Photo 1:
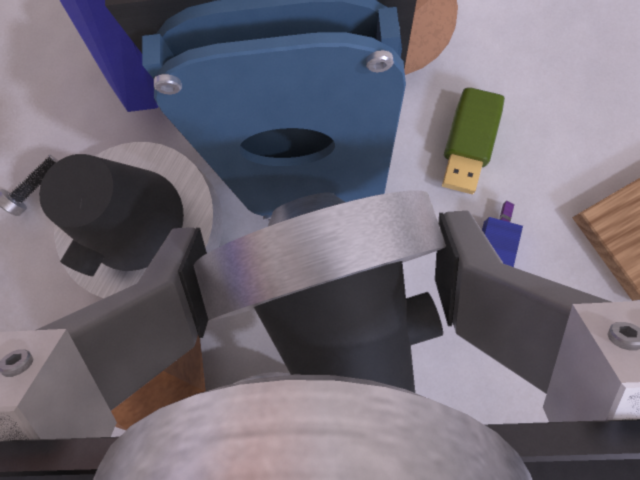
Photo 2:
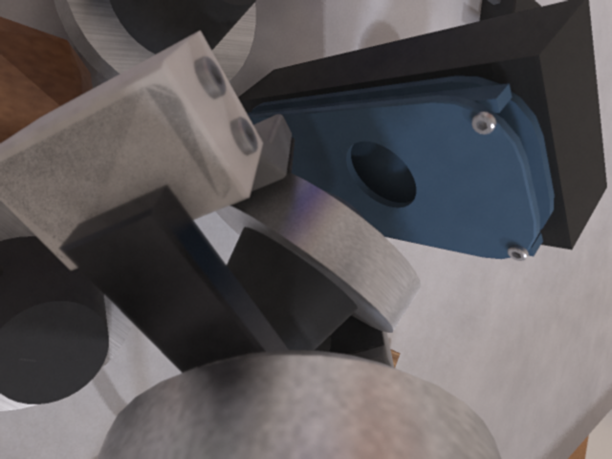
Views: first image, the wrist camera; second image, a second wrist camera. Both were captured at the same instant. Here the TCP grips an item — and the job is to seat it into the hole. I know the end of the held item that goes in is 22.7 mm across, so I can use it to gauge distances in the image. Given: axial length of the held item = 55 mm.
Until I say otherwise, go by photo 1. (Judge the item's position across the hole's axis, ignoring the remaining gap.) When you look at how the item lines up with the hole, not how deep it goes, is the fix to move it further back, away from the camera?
No
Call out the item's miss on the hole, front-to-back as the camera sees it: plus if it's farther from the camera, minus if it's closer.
+5.4 mm
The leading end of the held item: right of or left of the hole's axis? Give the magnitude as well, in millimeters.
Right, 3.0 mm
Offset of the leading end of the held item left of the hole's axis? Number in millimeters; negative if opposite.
-3.0
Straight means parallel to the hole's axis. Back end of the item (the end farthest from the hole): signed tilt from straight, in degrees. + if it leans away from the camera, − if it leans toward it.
3.9°
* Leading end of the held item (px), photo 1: [303, 204]
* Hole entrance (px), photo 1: [287, 148]
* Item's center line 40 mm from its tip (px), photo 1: [352, 363]
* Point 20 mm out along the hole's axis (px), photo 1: [292, 230]
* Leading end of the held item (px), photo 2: [342, 209]
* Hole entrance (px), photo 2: [379, 176]
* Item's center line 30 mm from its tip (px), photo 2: [278, 298]
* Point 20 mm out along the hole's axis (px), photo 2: [336, 223]
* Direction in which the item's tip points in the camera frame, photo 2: [0.57, -0.79, 0.21]
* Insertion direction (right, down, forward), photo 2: [0.63, -0.66, 0.40]
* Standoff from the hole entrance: 12.4 mm
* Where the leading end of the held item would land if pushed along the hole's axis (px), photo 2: [367, 181]
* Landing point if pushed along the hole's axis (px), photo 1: [300, 156]
